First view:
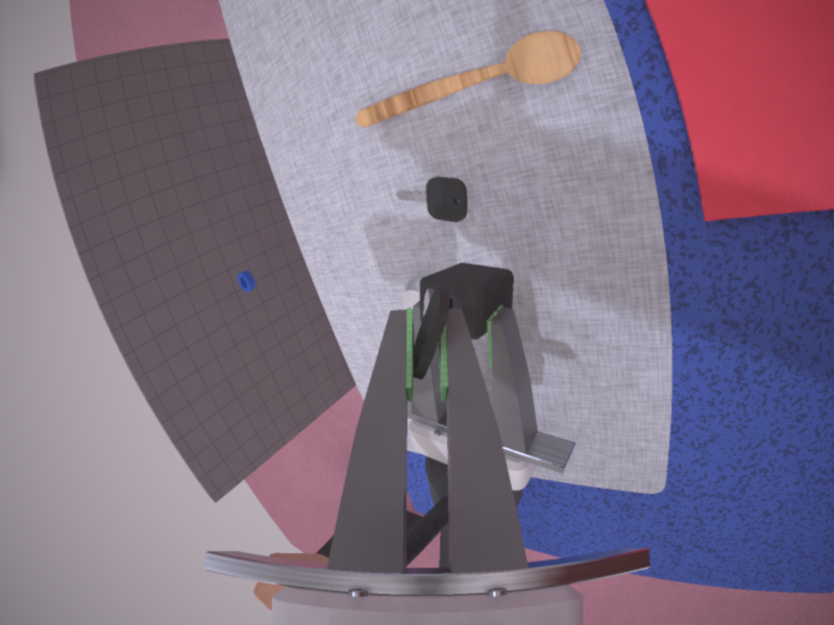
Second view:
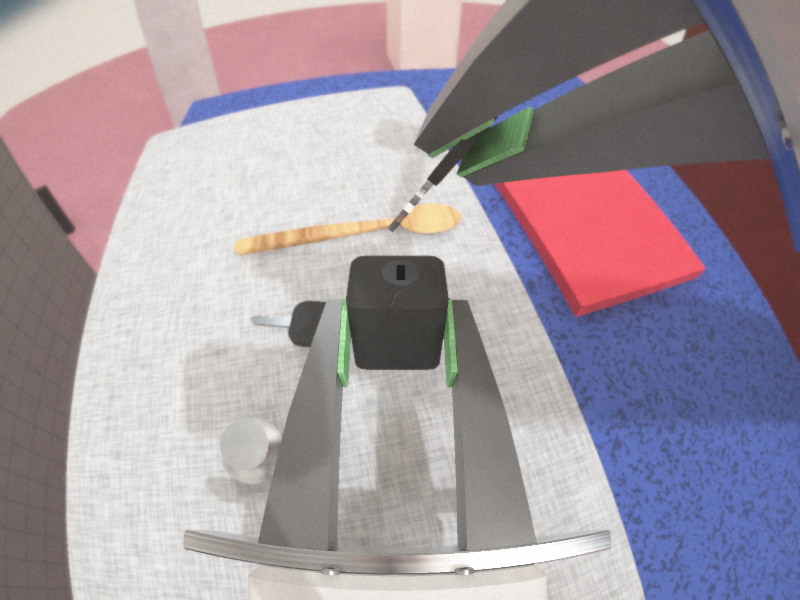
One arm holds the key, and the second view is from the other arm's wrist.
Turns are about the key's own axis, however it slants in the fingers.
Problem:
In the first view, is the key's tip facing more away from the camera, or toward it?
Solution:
away
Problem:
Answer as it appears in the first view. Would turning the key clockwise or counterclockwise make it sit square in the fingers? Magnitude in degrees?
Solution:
counterclockwise, 20°
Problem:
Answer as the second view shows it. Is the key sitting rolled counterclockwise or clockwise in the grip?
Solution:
clockwise
